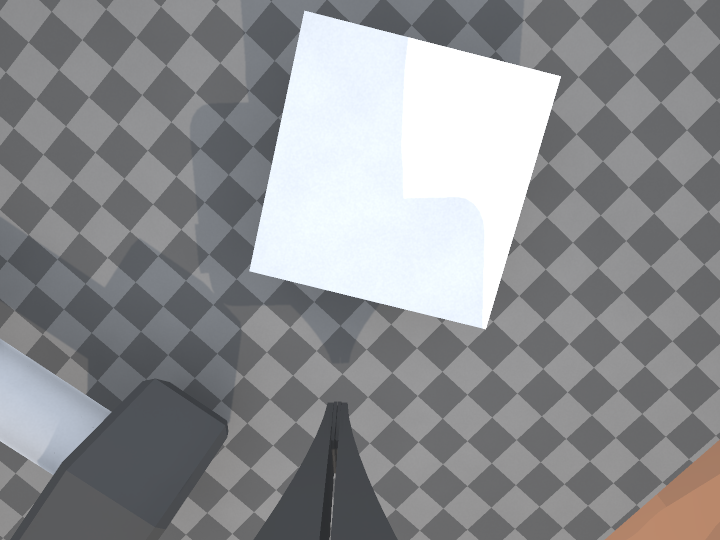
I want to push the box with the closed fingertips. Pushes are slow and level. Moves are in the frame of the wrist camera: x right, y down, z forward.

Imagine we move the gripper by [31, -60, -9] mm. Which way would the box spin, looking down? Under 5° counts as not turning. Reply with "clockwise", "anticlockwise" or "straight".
anticlockwise
